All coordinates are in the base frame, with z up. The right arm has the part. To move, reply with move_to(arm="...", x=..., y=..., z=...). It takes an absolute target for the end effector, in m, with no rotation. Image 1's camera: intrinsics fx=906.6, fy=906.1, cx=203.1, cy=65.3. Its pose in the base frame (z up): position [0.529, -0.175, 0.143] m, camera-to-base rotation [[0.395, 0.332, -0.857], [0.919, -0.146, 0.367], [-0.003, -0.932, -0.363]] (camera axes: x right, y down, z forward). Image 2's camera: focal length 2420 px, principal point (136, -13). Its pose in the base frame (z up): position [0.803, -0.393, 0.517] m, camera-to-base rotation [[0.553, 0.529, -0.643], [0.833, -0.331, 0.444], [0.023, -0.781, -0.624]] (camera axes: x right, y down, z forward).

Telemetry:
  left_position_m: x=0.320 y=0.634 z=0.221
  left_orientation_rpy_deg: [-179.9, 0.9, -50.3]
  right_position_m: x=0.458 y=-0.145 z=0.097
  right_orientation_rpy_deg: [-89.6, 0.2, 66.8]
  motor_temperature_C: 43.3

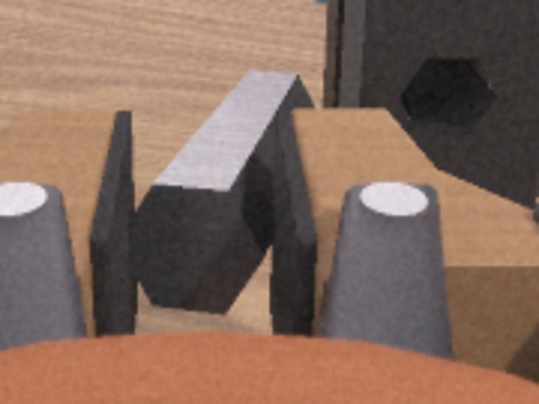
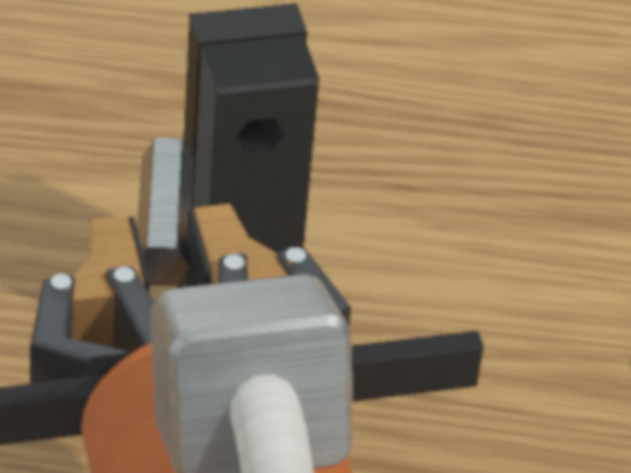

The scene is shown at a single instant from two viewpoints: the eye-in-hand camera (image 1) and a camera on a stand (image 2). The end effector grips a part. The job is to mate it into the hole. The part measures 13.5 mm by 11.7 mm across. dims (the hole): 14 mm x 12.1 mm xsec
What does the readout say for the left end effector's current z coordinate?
0.221
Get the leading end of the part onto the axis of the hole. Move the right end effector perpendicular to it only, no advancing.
move_to(arm="right", x=0.468, y=-0.122, z=0.098)
